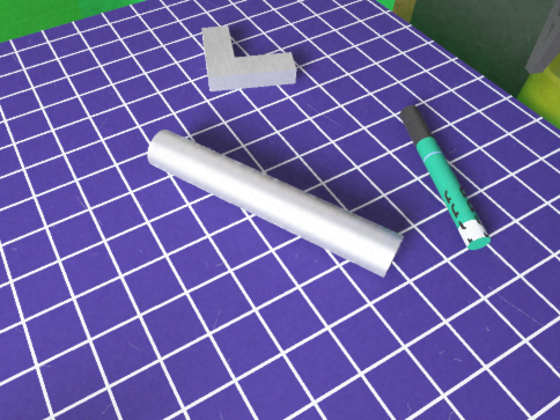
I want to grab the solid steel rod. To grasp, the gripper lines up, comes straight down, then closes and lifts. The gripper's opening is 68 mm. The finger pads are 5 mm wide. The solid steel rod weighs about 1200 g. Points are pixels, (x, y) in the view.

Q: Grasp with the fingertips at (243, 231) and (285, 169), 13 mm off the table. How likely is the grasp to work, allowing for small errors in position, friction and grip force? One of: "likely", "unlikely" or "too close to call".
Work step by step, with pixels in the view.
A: Way in: clear.
The fingers overlap it by 18 mm from their tips.
Width at the pads: 30 mm
Once gripped, the pads press on it head-on.
Weight: about 1200 g
Center of mass: (266, 197), 1 mm horizontally from the middle of where it's gripped
The pads can hold that.
Answer: likely
